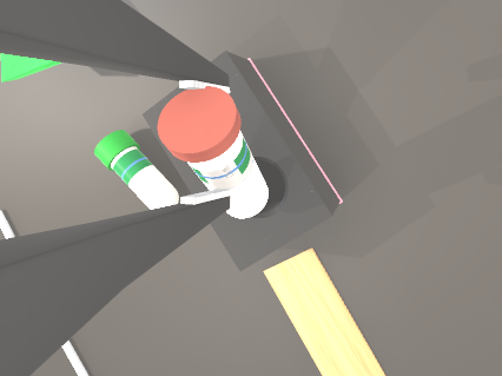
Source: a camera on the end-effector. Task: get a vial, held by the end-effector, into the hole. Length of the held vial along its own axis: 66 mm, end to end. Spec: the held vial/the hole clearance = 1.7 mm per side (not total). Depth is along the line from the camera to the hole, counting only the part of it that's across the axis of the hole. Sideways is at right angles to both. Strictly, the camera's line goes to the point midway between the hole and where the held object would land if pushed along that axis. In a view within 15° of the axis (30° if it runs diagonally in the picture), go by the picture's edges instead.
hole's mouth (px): [258, 187]
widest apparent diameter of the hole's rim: 54 px
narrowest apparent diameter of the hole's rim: 51 px
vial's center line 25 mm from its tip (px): [230, 172]

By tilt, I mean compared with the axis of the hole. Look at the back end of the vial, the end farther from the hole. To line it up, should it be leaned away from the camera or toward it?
Away

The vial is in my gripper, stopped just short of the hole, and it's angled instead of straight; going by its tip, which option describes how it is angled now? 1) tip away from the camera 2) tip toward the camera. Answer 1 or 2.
1

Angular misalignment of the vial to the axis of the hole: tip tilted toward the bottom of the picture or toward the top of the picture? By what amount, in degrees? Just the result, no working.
28.0° down

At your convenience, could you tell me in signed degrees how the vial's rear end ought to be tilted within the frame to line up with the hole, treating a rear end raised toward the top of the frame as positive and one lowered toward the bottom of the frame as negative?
-28.0°
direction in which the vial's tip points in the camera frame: [0.14, 0.50, 0.85]
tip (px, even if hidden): [245, 196]
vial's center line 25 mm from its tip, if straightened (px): [225, 208]
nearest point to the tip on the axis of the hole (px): [254, 189]
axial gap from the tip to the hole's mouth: 5.9 mm

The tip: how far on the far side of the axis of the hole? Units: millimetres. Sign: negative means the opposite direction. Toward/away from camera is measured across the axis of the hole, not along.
5.4

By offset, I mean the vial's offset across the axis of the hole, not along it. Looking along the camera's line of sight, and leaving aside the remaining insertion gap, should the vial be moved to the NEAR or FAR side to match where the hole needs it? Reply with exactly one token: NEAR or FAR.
NEAR
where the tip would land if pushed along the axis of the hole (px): [249, 194]
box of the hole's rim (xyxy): [232, 160, 284, 213]
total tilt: 34.4°
